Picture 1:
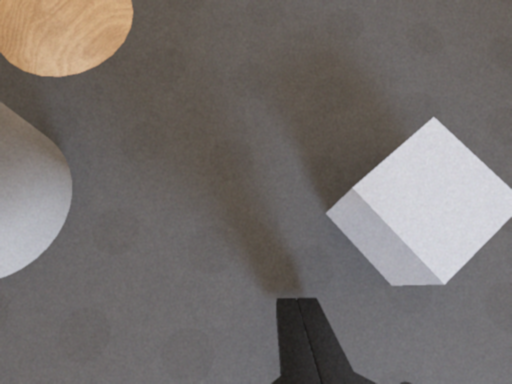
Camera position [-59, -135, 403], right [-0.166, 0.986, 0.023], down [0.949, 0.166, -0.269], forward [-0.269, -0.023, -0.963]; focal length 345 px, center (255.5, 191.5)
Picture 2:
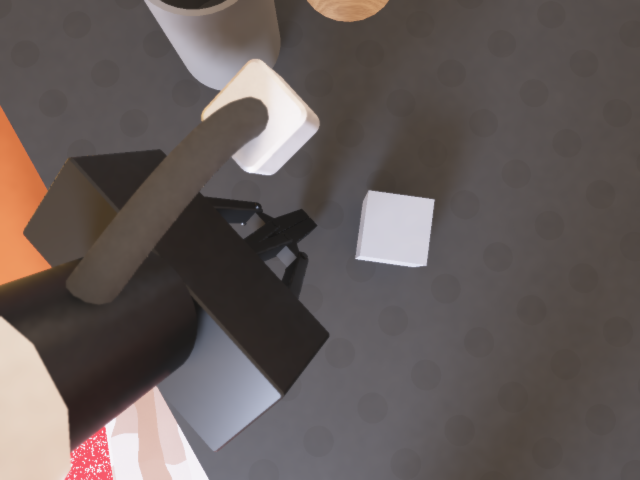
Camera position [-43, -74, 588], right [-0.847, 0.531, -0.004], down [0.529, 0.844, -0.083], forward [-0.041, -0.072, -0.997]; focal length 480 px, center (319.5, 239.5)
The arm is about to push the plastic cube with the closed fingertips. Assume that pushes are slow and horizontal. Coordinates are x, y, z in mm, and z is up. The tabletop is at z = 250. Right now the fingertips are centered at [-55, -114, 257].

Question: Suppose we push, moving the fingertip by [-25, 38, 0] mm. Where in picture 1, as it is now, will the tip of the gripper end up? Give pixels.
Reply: [395, 262]

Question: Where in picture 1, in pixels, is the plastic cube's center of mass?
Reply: [411, 208]

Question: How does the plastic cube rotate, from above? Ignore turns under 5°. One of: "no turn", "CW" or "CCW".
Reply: CCW
